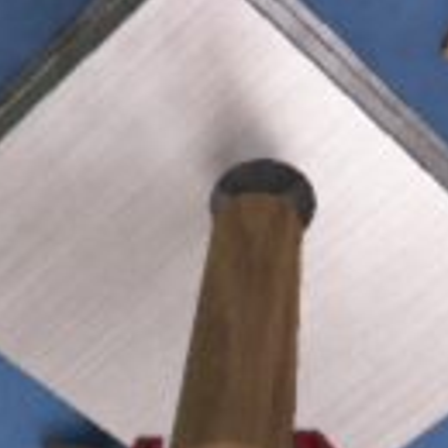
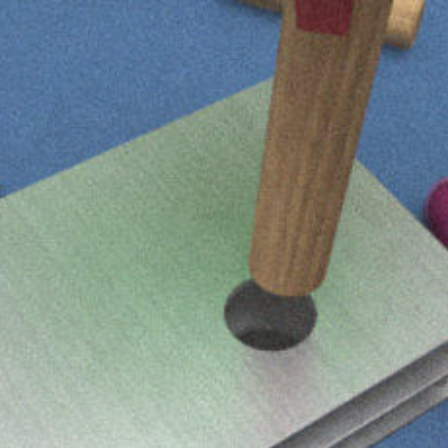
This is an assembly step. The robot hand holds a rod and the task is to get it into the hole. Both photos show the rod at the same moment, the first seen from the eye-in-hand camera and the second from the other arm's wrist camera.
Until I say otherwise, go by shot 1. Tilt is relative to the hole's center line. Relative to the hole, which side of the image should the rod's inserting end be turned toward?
Left
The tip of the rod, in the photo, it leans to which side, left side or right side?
right
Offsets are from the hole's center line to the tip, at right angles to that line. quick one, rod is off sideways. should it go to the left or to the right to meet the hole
to the right
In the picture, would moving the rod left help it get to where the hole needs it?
No
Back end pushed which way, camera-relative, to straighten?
Away from the camera.
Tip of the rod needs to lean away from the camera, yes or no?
No
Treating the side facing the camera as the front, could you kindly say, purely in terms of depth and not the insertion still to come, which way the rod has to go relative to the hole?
Toward the back
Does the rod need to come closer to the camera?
No.
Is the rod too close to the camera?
Yes.
